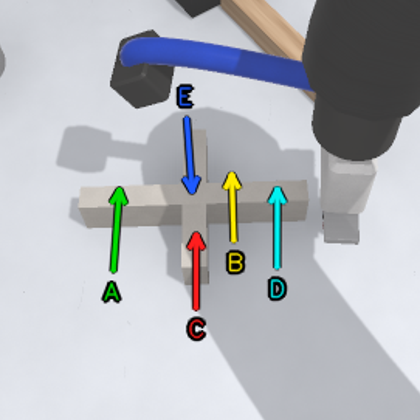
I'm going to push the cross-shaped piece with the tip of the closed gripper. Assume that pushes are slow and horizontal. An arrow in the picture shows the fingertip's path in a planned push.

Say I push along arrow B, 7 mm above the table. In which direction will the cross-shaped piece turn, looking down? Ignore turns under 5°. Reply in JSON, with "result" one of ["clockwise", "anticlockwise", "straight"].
{"result": "anticlockwise"}
